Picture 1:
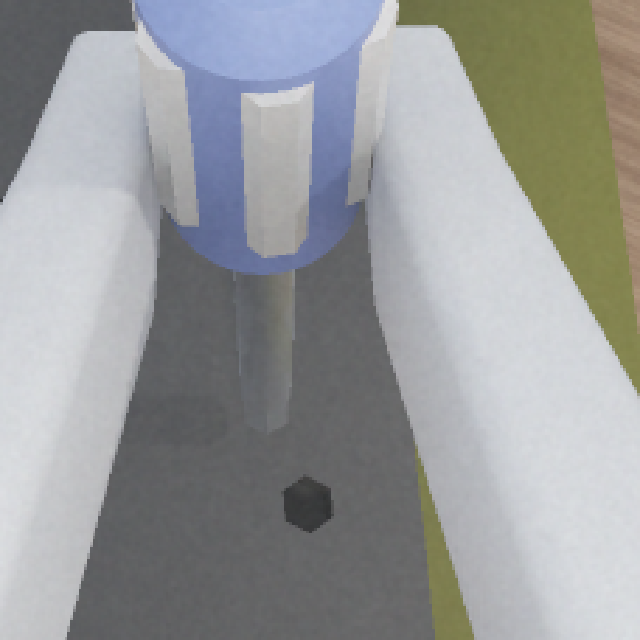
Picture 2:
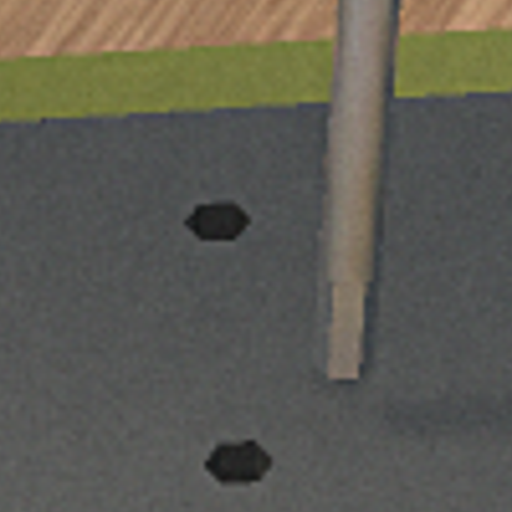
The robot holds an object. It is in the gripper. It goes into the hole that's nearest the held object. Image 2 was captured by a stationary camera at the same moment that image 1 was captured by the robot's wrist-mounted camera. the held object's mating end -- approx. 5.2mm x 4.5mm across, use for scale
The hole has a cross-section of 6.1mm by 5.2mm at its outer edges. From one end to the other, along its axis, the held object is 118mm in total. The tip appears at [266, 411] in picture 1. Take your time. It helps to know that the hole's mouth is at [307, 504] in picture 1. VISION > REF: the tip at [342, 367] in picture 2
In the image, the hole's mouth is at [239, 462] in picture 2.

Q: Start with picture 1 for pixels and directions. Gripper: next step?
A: Swing the object's back end 6 degrees to the right and 4 degrees toward the bottom of the picture, pivoting on its tip. Turn it 4 degrees anticlockwise, as seen from its back end. Move the object 5.1 mm to the right and 8.8 mm toward the bottom of the picture. Then slide it straight in.

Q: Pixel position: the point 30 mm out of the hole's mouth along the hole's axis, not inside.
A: [348, 468]

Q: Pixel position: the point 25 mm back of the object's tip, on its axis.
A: [265, 351]

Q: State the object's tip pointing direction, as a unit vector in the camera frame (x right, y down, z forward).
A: [0.02, 0.43, 0.90]

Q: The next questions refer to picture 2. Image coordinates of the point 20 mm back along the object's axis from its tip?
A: [357, 165]

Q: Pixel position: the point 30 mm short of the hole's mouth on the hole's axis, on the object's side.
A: [227, 183]

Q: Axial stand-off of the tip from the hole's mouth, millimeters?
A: 6.0 mm

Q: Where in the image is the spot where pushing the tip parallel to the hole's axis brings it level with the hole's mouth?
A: [344, 421]

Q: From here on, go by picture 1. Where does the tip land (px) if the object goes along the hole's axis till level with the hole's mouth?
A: [259, 419]

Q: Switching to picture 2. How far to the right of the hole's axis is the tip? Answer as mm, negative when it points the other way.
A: 9.0

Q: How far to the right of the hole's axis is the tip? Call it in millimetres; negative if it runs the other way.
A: 9.0

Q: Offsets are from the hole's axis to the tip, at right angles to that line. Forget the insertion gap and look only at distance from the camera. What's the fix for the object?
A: Move it toward the camera.

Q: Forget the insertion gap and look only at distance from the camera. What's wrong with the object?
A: Too far from the camera.
